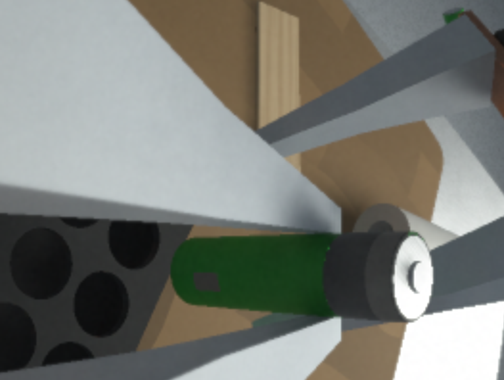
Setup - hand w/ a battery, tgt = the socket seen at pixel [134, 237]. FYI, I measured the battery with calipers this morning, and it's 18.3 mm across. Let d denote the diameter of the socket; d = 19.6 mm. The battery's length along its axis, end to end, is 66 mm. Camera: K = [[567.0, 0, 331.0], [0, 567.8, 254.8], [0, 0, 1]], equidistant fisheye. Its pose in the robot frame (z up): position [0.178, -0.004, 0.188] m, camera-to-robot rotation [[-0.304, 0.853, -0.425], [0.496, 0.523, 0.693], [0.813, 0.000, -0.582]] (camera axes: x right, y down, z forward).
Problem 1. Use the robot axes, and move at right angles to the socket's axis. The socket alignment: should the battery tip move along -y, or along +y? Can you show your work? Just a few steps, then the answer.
Move toward the bottom of the picture ≈ -9.7 mm, along [0.85, 0.53, 0.00]
Move to the far side ≈ -0.1 mm, along [-0.53, 0.85, 0.00]
y: -9.7 × 0.53 + -0.1 × 0.85 = -5.2 mm
Answer: -y
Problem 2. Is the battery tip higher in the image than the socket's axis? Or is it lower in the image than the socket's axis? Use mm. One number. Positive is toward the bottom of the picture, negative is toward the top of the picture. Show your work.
Leading end at [195, 271], socket at [134, 237]
Gap along the axis ≈ 28.9 mm
Pushed straight in, it lands at [135, 269]
Its miss has a component of 31.8 px toward the bottom of the picture
Scale that way ≈ 3.28 px/mm
Offset = 31.8 / 3.28 = 9.7 mm
Answer: 9.7
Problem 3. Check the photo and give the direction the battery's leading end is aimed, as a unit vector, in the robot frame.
[0.00, 0.00, -1.00]
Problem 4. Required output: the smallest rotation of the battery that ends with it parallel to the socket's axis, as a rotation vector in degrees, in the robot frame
[0, 0, 0]
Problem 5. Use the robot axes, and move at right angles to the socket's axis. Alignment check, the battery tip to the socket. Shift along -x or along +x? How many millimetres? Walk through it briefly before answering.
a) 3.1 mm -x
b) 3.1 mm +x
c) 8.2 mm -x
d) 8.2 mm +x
Move toward the bottom of the picture ≈ -9.7 mm, along [0.85, 0.53, 0.00]
Move to the far side ≈ -0.1 mm, along [-0.53, 0.85, 0.00]
x: -9.7 × 0.85 + -0.1 × -0.53 = -8.2 mm
Answer: c
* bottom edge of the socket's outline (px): [134, 269]
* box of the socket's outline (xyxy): [108, 205, 159, 269]
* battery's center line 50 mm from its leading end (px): [351, 275]
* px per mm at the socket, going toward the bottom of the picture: 3.3
